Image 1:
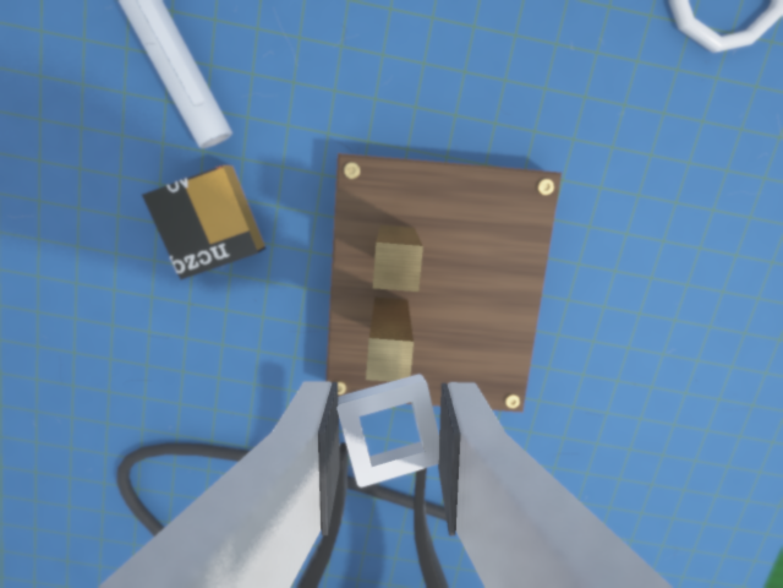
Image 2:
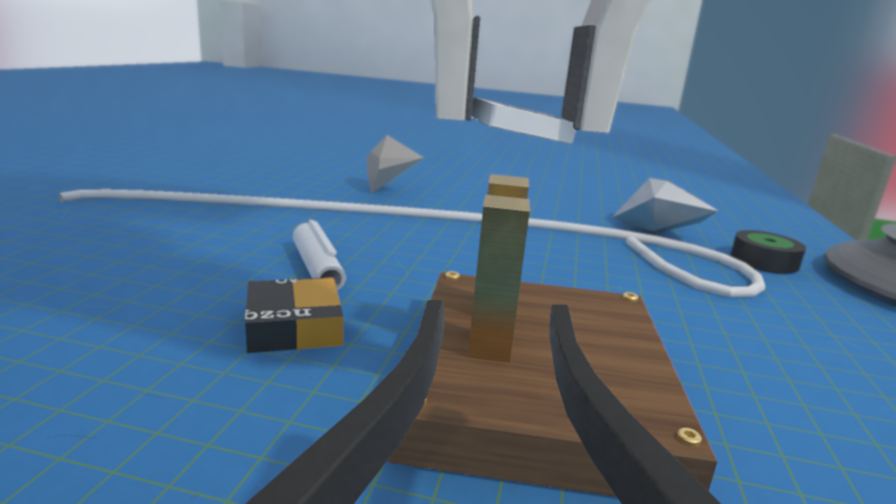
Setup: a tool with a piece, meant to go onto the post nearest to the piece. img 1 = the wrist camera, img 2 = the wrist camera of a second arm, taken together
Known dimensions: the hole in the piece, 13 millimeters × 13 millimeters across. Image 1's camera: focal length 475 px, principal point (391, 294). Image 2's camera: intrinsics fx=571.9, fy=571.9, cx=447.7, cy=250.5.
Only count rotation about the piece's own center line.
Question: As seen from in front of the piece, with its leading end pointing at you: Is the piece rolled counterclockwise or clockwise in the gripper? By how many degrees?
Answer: clockwise, 13.7°
